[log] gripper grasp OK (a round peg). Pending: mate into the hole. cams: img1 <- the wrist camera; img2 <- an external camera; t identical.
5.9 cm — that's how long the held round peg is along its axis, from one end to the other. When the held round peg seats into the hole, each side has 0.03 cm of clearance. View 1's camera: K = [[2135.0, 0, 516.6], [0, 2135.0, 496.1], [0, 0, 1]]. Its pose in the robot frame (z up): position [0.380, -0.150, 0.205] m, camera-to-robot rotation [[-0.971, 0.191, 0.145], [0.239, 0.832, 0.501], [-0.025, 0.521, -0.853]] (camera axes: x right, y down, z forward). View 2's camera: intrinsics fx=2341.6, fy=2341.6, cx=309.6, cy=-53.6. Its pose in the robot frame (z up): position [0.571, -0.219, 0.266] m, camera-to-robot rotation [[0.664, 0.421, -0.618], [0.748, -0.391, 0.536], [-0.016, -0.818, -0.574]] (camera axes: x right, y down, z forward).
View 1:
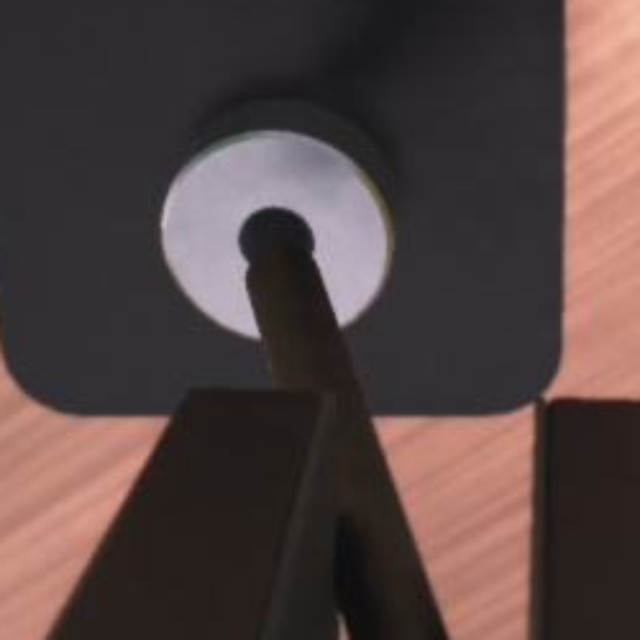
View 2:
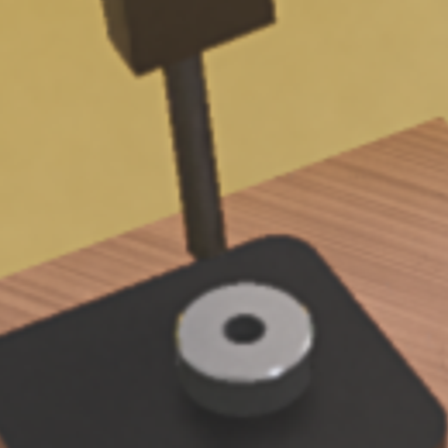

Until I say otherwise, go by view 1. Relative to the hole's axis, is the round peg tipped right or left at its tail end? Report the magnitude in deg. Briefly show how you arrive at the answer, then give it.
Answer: Leading end at [281, 274]
30 mm back along its center line: [365, 537]
If it were straight, that would be at [211, 527]
The difference has a component of 151.2 px right
At about 19.47 px/mm, that's 151.2 / 19.47 = 7.8 mm
Its tail end leans asin(7.8 / 30) = 15° that way, so its leading end points left
Answer: right, 15°

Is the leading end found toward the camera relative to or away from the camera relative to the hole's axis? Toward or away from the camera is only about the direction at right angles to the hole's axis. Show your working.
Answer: View 1: leading end at [281, 274], hole at [276, 242]
View 2: leading end at [207, 253], hole at [244, 329]
Let g be the gap along the axis, d the offset away from view 1's camera, and s the offset to the right in view 1
s ≈ 0.9 mm
In view 1 it looks 1.9 mm out along the axis: 0.43 g + 0.9 d - 0.01 s = 1.9
In view 2 it looks 8.8 mm out along the axis: 0.72 g + 0.09 d + 0.69 s = 8.8
Solving: g = 11.8 mm, d = -3.5 mm
Answer: toward
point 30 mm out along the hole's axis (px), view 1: [212, 463]
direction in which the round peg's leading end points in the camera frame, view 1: [-0.24, -0.54, 0.81]
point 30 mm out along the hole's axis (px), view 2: [235, 132]
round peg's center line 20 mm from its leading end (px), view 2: [186, 94]
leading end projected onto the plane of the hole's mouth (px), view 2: [212, 328]
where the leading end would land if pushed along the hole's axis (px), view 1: [302, 198]
